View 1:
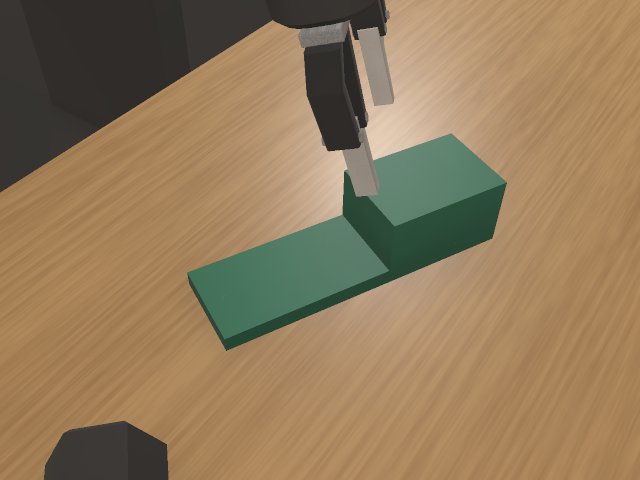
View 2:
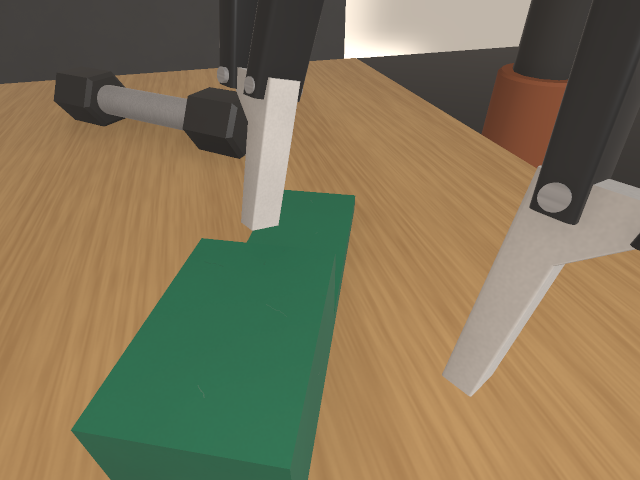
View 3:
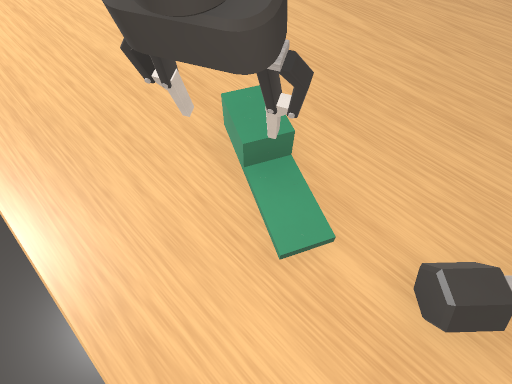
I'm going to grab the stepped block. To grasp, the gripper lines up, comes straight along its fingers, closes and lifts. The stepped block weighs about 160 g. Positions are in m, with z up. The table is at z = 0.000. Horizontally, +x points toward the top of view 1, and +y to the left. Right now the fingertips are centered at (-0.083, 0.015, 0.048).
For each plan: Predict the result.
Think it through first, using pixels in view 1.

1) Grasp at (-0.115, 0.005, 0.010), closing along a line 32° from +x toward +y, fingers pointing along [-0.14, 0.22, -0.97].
Open fingertips: (356, 198) and (436, 278)
Their height above the table: 0.010 m
Way in: clear.
The fingers overlap it by 0.033 m from their tips.
Width at the pads: 0.048 m
Once gripped, the pads press on it head-on.
Weight: about 160 g
Center of mass: (391, 221)
The pads can hold that.
Answer: It's held firmly, and lifts cleanly.
